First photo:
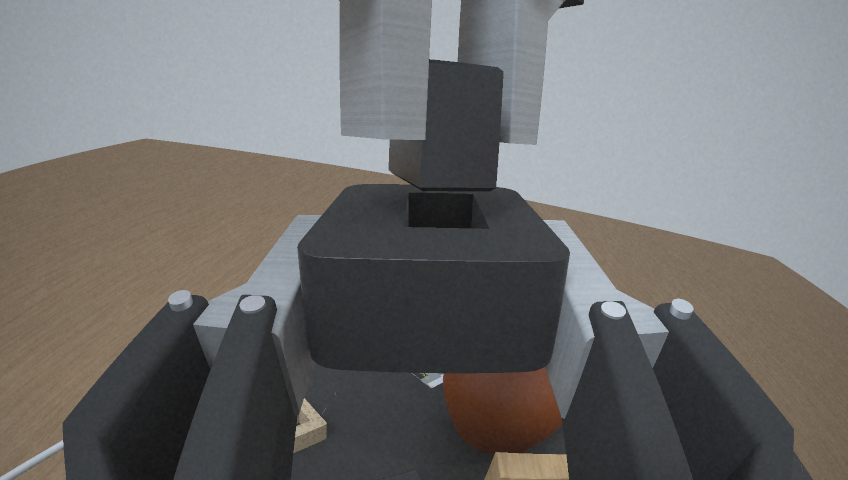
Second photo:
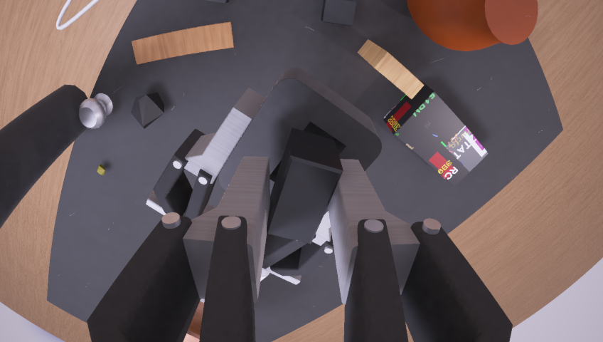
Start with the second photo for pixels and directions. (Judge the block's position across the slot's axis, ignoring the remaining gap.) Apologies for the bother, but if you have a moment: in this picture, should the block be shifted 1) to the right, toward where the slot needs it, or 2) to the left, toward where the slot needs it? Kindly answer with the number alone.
1
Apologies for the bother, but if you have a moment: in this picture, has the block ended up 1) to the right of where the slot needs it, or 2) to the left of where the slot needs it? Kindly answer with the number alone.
2
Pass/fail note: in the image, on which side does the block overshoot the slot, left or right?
Left
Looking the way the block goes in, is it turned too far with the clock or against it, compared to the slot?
Against it
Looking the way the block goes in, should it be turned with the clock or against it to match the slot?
With it
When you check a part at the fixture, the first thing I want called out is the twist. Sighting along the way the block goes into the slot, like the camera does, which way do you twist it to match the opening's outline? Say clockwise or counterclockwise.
clockwise
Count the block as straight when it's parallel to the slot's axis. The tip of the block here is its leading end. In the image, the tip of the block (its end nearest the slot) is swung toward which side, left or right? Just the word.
left
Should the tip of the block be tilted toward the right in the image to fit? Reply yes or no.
yes
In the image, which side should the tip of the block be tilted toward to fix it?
Right
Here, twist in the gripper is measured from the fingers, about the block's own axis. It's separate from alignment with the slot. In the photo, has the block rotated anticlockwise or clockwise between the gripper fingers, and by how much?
It has rotated 16° clockwise between the fingers.
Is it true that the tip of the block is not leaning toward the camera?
Yes
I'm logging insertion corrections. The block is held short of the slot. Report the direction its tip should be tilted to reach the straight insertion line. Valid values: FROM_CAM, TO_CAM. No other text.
TO_CAM
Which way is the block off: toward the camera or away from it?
Toward the camera, 1.0 mm.
